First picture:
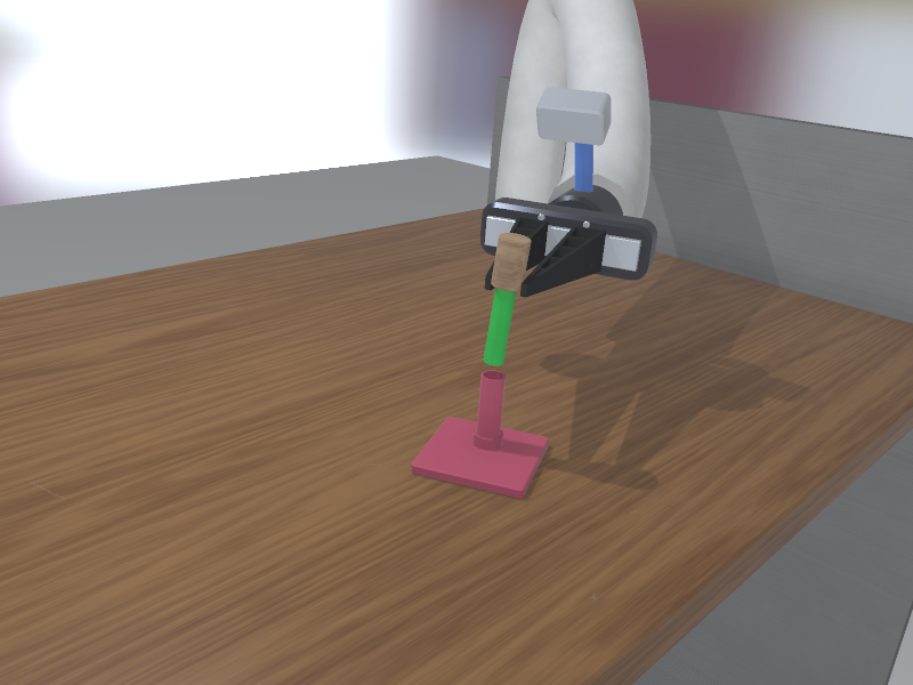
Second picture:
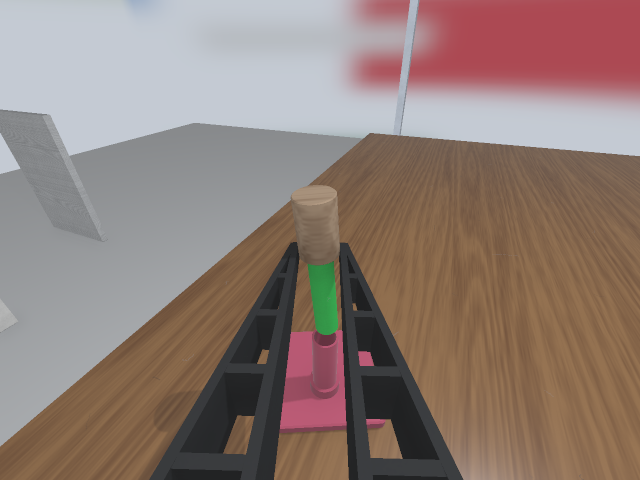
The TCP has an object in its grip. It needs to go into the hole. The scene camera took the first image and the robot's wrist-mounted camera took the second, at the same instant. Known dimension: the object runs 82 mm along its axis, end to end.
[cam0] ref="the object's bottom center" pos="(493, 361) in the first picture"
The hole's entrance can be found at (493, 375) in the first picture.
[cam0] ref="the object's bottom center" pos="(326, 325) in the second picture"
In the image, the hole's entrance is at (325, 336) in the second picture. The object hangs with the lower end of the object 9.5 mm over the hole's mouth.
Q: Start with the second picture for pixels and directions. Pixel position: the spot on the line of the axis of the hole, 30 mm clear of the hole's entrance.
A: (325, 299)
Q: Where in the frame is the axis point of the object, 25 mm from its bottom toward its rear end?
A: (323, 293)
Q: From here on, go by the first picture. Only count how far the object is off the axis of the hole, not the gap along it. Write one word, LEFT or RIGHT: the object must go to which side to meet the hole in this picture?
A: RIGHT
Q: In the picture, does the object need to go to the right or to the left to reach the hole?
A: It needs to go to the right.
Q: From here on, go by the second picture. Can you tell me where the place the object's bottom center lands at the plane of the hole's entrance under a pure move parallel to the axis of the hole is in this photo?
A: (326, 336)
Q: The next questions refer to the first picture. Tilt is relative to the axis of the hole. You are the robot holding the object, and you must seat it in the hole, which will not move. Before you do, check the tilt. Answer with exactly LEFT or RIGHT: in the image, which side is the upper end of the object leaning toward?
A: RIGHT
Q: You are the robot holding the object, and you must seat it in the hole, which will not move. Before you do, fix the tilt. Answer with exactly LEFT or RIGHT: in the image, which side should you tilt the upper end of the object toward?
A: LEFT
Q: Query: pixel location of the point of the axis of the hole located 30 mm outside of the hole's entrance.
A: (497, 331)
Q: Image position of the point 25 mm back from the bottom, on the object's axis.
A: (499, 325)
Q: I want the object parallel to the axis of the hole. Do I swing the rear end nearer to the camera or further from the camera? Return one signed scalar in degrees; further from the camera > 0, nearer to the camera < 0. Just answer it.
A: 1
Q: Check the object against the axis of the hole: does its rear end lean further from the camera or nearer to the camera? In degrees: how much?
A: 1° nearer
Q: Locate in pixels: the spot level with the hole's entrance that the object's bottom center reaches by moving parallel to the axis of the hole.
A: (492, 374)
